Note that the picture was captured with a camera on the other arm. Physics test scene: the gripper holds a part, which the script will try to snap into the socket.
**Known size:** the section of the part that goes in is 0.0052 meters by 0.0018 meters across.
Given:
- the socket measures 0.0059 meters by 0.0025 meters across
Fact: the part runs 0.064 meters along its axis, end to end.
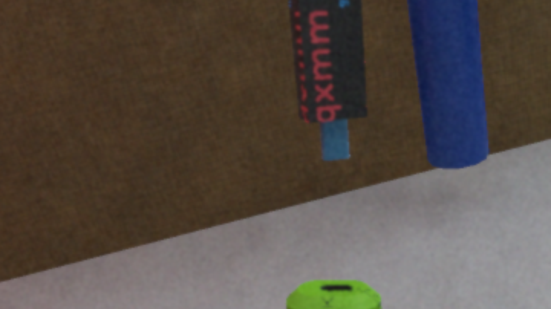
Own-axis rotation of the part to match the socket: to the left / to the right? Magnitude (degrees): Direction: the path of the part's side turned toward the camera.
left, 25°

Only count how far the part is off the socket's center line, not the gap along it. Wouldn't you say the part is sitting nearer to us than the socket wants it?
No

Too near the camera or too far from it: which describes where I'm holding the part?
Too far from it.

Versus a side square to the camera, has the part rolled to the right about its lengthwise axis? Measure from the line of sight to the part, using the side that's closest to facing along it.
yes
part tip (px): [336, 158]
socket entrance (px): [336, 287]
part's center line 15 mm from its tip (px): [330, 74]

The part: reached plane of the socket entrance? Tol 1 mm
no
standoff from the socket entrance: 24.5 mm
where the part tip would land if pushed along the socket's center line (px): [342, 280]
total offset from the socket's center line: 3.8 mm
